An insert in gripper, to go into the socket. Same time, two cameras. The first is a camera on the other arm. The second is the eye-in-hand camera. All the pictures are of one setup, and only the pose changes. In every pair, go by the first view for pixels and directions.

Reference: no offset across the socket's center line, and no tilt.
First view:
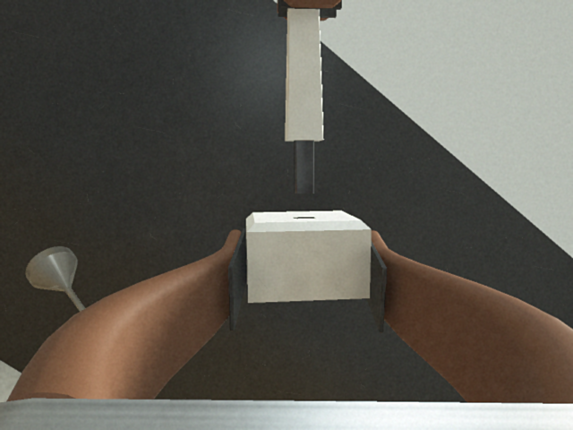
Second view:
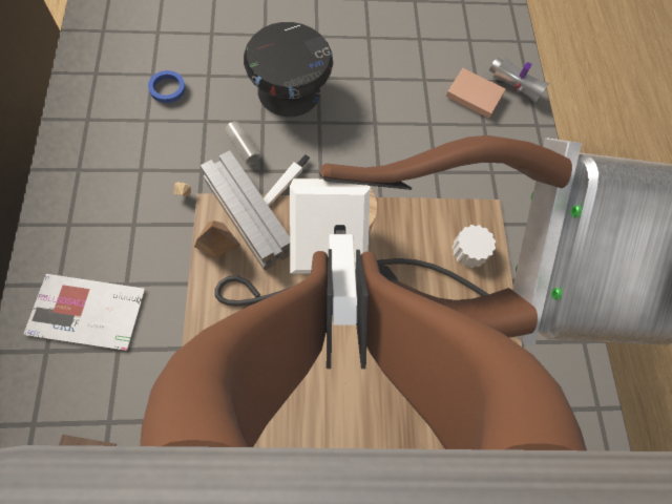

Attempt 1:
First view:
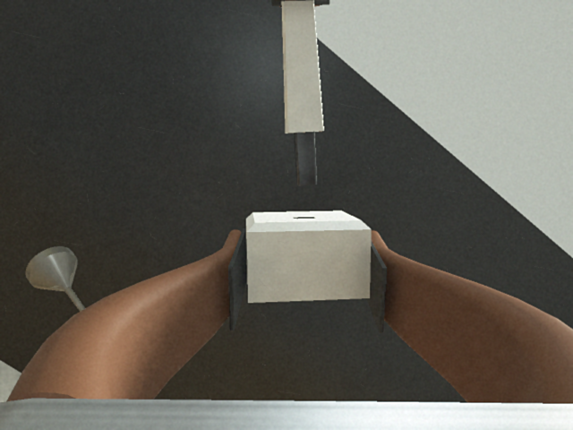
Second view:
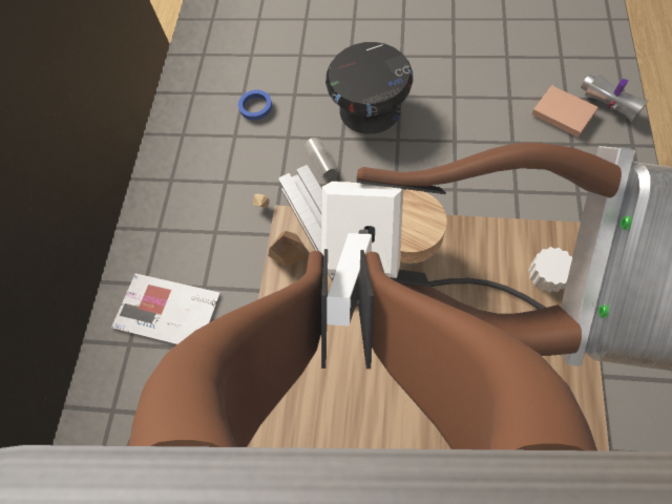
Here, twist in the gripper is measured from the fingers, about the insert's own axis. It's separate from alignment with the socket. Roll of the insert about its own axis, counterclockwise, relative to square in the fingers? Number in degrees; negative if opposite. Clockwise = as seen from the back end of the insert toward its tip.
0

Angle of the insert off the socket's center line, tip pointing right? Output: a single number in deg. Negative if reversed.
3

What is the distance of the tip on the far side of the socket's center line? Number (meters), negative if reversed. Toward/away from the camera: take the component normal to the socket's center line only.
0.001
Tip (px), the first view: [306, 184]
